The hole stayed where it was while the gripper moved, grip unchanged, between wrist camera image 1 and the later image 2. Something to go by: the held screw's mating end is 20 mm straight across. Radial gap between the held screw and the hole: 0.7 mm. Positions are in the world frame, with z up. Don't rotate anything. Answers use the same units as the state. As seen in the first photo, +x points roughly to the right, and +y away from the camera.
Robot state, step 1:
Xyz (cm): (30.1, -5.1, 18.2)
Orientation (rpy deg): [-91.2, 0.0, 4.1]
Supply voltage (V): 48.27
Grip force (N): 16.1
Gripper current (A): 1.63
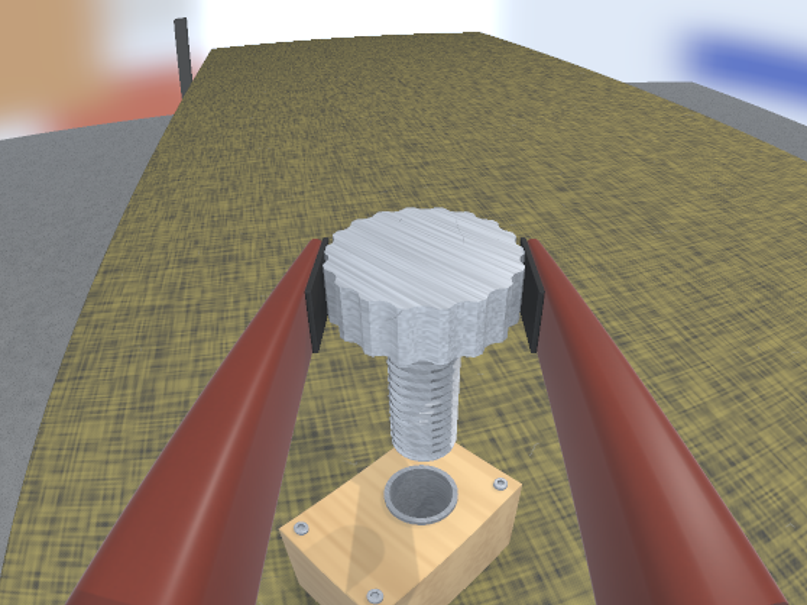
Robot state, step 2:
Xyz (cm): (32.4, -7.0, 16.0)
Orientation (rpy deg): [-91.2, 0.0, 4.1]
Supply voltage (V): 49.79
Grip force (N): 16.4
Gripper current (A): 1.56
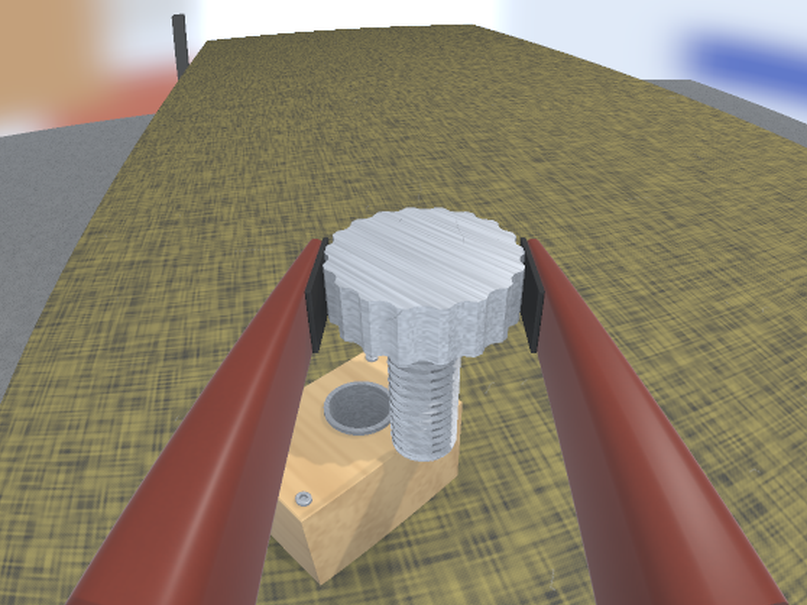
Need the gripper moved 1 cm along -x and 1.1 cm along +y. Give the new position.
(31.4, -5.9, 16.0)

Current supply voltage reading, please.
49.79 V
